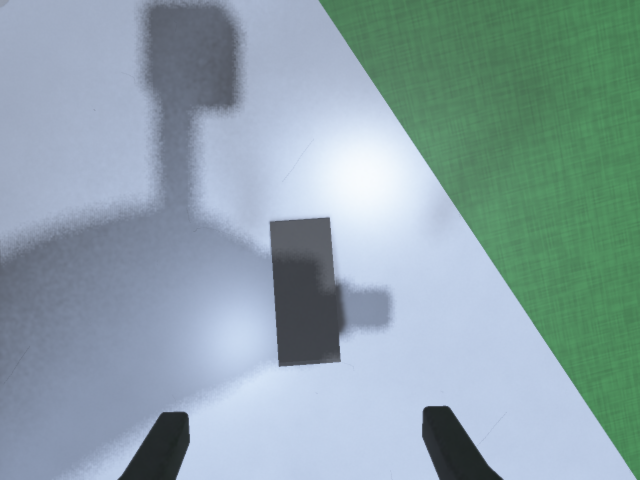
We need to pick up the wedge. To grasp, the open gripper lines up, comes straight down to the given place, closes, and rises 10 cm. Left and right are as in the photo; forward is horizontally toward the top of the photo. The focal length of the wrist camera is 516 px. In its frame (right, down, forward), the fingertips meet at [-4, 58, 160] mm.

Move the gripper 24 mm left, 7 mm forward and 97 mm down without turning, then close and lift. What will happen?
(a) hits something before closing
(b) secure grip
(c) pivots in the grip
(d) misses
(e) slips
a

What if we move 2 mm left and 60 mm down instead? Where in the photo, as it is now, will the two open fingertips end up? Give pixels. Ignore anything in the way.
[214, 350] and [385, 347]
